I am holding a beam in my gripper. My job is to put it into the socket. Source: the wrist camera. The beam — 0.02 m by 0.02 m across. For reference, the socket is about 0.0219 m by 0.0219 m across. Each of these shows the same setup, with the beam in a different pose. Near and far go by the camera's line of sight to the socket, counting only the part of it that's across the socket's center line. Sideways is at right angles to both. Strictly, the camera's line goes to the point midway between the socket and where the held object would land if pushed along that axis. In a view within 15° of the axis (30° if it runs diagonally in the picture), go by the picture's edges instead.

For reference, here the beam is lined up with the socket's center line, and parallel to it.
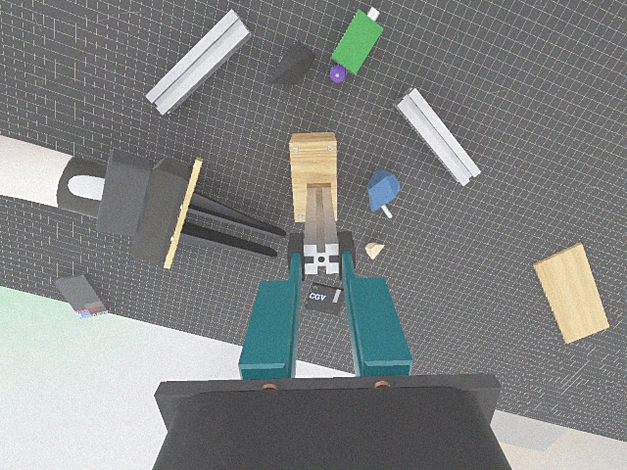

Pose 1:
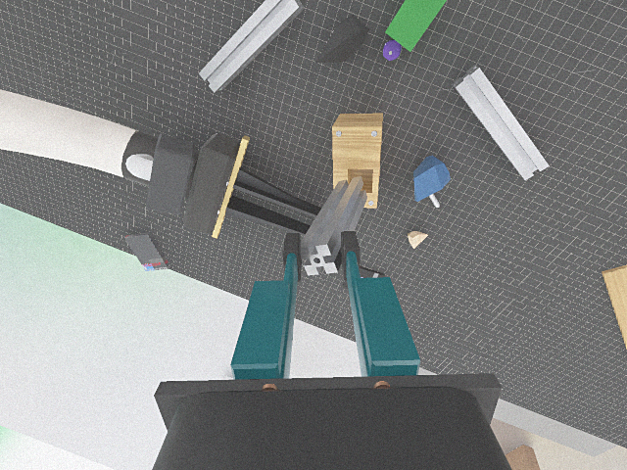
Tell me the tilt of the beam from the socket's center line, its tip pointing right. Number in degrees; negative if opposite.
6

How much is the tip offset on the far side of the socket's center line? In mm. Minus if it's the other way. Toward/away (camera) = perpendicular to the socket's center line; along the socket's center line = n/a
2.4

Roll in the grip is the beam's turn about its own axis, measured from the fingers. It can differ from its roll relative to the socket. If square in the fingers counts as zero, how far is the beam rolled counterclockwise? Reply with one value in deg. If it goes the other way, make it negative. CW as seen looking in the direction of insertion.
18

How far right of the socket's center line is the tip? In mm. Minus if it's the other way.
-4.1

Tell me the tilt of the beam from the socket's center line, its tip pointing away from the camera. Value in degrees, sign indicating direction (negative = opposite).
-1

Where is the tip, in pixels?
(353, 189)

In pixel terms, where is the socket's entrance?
(360, 181)

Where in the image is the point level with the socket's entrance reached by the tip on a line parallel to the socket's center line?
(354, 182)

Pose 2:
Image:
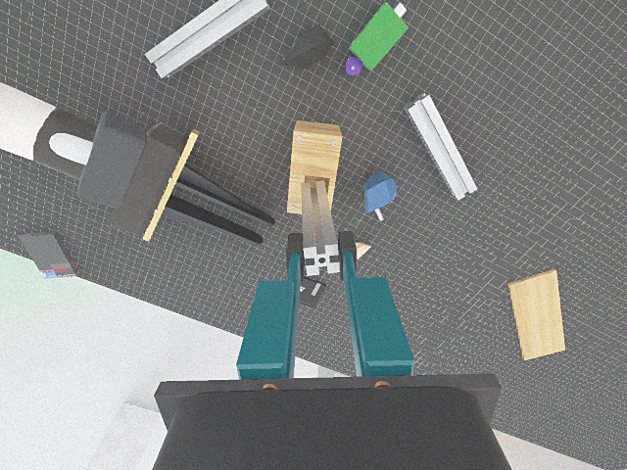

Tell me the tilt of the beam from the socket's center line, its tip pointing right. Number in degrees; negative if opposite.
-3

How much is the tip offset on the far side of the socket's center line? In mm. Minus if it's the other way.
1.7

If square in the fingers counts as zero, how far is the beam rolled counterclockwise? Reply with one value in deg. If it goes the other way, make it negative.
4

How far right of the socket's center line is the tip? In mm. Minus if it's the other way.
-1.9

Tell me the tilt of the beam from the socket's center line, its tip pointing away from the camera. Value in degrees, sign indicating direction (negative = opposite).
0

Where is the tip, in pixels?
(313, 192)

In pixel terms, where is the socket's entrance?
(316, 188)

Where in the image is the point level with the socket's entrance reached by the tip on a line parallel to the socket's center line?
(313, 190)

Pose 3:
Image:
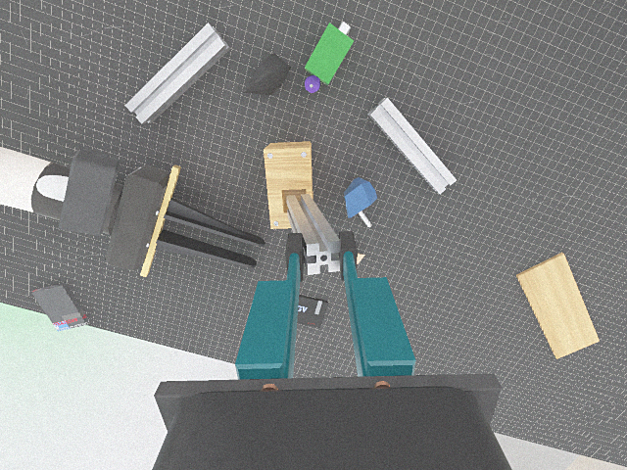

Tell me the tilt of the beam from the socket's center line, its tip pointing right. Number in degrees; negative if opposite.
-11

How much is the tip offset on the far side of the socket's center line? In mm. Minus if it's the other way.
0.0

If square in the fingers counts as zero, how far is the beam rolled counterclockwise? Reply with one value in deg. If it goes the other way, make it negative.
0

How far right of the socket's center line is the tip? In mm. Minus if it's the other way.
4.1

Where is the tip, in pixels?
(298, 205)

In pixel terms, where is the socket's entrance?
(294, 201)

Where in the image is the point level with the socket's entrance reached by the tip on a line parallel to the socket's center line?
(298, 202)

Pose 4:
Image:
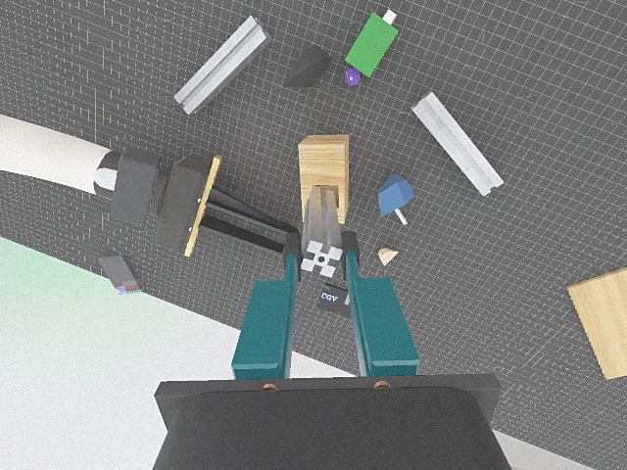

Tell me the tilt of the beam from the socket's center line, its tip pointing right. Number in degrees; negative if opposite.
-9

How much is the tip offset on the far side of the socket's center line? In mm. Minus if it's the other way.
-0.7

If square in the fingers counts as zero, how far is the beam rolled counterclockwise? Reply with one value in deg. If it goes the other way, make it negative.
-21

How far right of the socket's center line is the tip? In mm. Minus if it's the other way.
-5.4

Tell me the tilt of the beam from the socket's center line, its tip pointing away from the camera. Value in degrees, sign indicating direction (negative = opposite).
4

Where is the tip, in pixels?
(319, 198)

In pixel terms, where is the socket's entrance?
(326, 196)

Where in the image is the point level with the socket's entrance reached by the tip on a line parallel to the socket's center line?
(321, 193)

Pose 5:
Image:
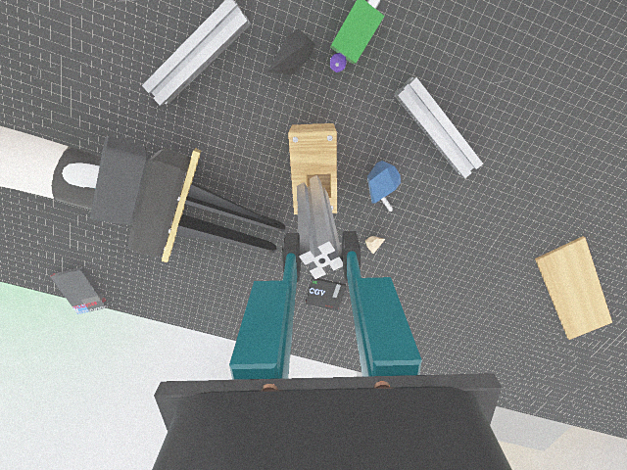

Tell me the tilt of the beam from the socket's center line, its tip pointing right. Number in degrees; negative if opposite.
-4

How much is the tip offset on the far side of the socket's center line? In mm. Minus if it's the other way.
-0.1

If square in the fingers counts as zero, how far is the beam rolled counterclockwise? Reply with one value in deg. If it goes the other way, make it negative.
27

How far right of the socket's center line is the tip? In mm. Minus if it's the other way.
-5.7

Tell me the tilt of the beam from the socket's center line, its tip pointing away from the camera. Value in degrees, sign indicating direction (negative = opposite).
-5

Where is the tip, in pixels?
(312, 189)

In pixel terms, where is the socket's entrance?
(318, 186)

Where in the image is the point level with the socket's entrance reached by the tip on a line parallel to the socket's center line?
(312, 186)

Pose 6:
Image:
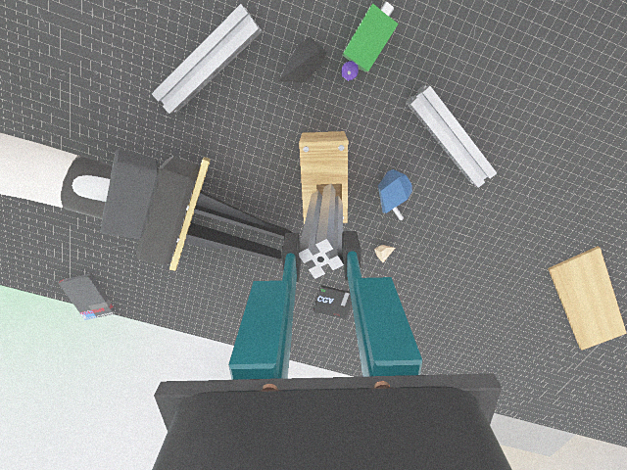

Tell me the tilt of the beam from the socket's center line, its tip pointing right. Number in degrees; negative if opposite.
3

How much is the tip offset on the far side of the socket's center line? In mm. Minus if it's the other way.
1.1

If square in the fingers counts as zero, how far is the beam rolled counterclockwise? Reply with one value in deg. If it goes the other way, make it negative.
29

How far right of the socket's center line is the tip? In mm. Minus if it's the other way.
-2.2

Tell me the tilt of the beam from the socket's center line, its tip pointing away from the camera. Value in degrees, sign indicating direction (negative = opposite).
0

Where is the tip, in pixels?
(327, 198)

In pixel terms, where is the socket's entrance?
(329, 196)

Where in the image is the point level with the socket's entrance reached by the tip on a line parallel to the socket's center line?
(326, 197)

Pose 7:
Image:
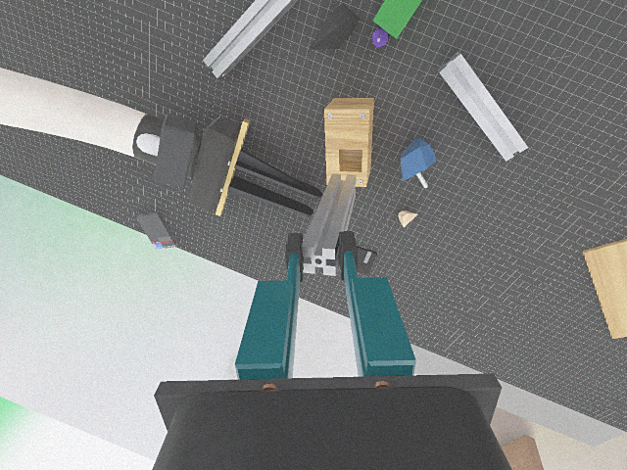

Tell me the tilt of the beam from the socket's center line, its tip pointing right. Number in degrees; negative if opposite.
-1

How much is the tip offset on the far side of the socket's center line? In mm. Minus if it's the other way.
4.5

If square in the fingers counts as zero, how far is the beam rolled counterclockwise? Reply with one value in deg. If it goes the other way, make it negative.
1

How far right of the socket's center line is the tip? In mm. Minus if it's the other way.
2.2

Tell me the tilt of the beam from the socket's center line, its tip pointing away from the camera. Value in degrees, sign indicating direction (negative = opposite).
0

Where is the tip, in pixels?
(344, 185)

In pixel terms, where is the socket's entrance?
(350, 160)

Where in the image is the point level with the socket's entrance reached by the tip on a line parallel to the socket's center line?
(351, 165)
